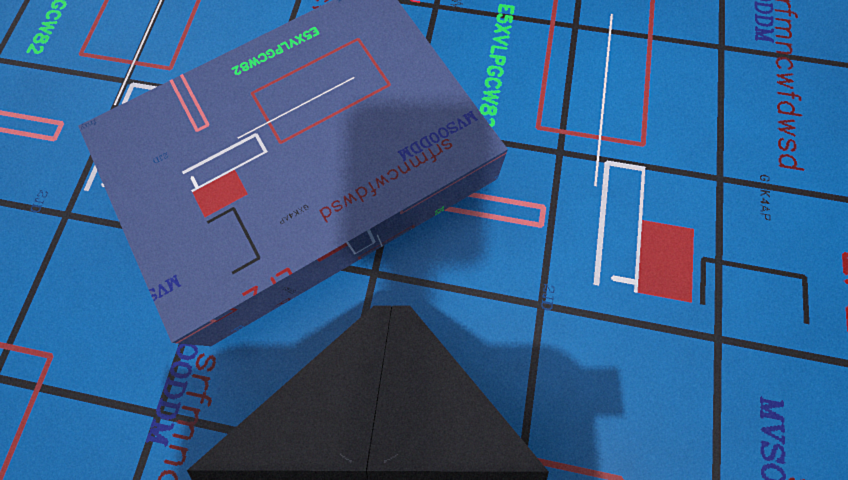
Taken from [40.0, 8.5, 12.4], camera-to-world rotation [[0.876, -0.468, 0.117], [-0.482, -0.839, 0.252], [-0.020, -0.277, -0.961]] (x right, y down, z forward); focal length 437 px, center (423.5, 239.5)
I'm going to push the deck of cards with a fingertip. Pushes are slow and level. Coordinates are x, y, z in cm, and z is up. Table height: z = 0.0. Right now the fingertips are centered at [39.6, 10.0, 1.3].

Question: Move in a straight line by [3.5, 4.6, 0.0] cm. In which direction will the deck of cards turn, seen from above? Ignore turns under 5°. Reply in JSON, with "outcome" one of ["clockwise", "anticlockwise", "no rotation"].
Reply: {"outcome": "anticlockwise"}

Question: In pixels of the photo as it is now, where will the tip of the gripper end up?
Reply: [425, 117]

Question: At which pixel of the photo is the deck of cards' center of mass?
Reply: [299, 153]

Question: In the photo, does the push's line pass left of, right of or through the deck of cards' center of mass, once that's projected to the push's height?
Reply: Right of it

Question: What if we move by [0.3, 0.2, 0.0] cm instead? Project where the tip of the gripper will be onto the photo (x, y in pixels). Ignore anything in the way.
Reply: [399, 306]
